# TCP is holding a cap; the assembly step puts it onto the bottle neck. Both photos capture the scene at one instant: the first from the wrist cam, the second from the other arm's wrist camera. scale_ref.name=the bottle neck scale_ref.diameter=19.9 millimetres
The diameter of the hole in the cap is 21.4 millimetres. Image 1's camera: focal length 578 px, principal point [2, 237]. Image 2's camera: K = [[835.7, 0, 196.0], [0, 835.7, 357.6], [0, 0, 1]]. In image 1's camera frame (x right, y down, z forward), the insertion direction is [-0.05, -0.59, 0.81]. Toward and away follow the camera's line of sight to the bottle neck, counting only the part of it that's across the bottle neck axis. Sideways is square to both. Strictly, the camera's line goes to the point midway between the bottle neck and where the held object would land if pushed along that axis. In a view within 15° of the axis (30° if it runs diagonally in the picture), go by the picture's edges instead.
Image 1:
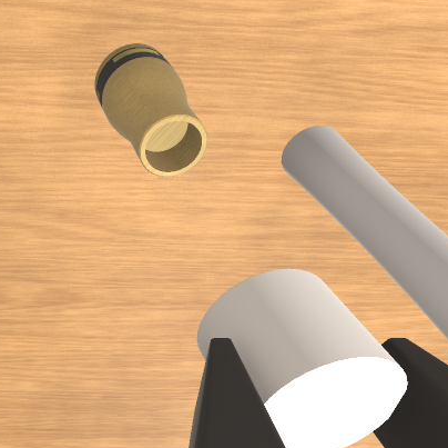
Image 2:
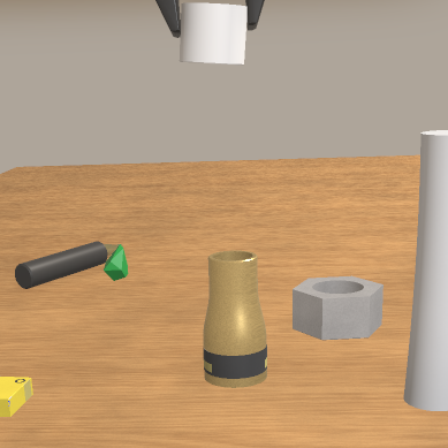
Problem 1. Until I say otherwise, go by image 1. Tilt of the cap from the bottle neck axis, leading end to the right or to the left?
left
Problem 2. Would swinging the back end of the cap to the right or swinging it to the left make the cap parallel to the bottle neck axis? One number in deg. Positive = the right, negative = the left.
-4
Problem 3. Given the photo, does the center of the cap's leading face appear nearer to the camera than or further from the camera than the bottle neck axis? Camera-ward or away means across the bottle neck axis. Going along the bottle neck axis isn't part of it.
nearer
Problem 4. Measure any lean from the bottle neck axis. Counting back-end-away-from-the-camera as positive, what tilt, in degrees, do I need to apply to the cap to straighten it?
-3 degrees
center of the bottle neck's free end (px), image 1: [173, 147]
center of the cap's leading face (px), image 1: [261, 320]
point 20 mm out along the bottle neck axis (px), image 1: [196, 182]
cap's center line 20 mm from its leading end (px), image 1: [326, 411]
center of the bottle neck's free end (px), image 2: [232, 255]
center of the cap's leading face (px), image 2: [211, 63]
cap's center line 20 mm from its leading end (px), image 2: [214, 6]
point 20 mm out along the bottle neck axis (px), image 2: [231, 206]
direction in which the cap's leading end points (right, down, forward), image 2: [-0.05, 0.94, 0.34]
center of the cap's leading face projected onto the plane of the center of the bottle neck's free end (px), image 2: [217, 254]
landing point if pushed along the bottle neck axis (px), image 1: [154, 138]
